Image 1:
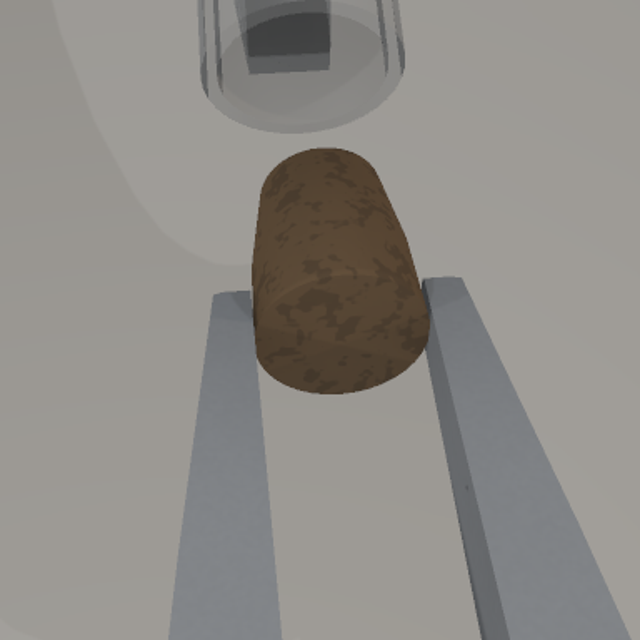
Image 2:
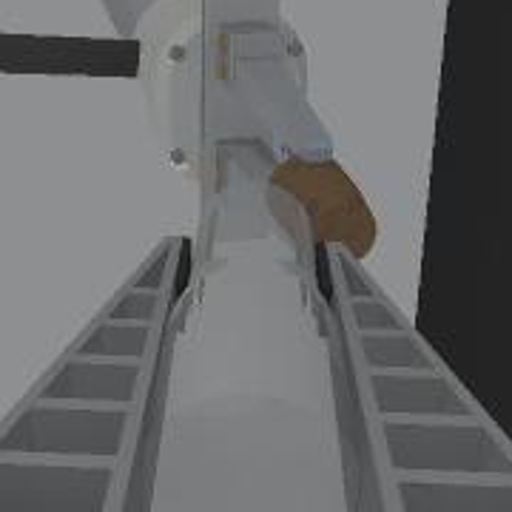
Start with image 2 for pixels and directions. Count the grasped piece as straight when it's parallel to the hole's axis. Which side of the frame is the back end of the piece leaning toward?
Left
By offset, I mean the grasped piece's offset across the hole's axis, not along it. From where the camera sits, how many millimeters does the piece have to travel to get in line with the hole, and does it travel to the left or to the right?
18.2 mm, to the left
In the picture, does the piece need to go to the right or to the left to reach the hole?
It needs to go to the left.
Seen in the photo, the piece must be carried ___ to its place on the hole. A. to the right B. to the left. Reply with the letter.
B
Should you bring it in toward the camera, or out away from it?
In toward the camera
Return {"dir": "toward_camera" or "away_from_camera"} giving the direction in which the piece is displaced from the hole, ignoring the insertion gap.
{"dir": "away_from_camera"}
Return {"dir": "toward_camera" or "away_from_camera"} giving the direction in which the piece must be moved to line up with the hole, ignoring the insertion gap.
{"dir": "toward_camera"}
